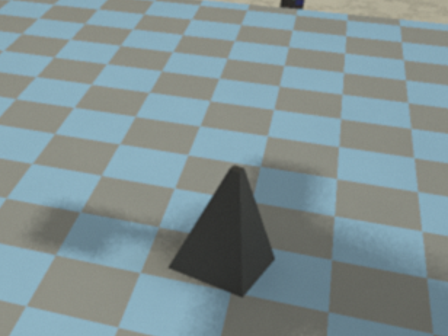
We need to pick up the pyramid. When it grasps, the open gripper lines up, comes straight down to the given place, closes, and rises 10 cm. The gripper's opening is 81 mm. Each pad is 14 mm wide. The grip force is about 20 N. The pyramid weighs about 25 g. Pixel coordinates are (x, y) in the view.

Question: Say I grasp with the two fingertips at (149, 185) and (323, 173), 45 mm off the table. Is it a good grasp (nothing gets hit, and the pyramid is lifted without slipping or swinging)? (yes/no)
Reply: yes
